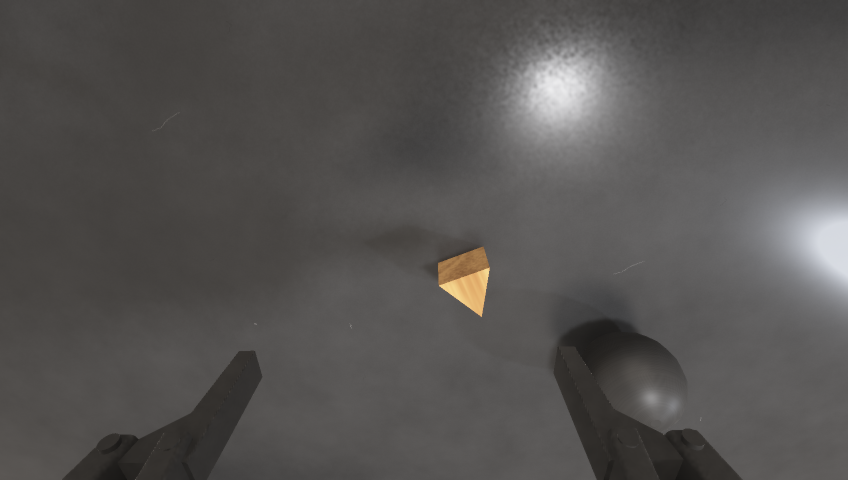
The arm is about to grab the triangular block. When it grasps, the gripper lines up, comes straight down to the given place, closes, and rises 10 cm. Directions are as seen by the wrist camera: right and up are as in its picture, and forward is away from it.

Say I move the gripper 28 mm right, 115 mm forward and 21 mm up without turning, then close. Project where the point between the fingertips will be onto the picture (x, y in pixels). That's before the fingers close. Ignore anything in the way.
(458, 270)

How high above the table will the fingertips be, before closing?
7 mm

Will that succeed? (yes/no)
yes
